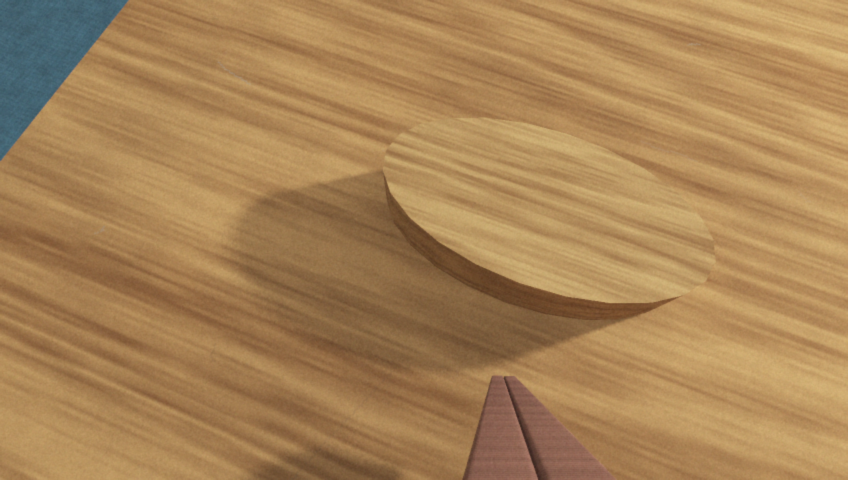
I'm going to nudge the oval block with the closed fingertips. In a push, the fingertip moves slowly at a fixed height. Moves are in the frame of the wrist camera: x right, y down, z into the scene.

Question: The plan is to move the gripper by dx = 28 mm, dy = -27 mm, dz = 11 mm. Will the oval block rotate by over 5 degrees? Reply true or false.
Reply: true
